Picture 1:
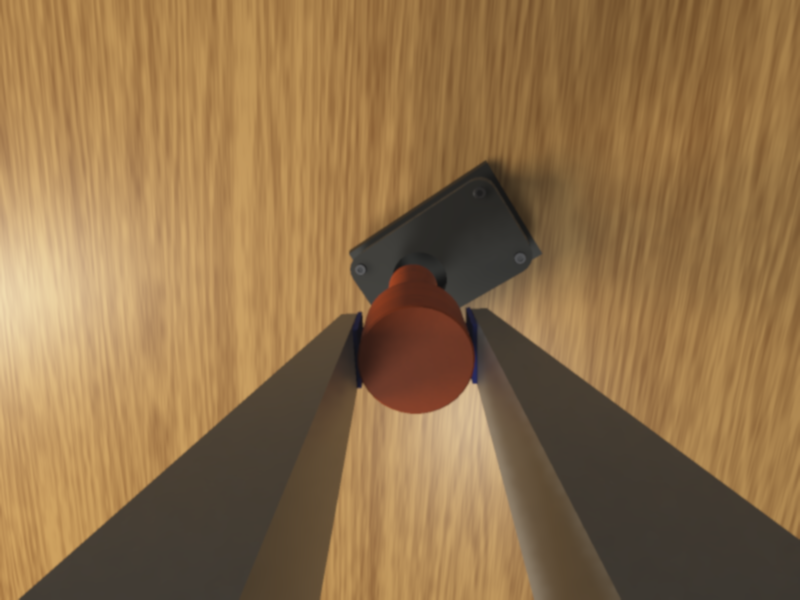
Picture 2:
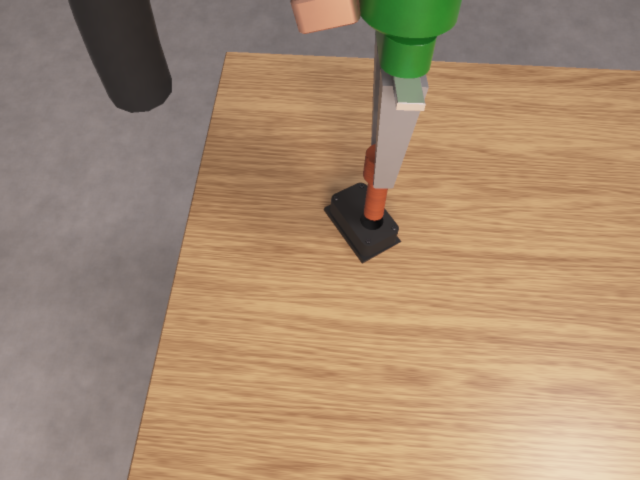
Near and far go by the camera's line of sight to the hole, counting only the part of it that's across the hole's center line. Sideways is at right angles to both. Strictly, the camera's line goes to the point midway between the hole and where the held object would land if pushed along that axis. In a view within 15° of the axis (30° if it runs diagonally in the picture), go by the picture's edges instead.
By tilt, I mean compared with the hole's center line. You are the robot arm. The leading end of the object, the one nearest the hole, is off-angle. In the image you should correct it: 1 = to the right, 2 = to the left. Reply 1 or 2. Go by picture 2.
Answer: 2
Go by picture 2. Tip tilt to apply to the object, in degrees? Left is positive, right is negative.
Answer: +2°
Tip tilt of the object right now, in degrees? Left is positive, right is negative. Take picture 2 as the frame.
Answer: -2°
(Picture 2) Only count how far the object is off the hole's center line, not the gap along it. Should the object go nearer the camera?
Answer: No
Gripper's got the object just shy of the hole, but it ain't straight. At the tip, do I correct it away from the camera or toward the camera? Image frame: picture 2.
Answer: Away
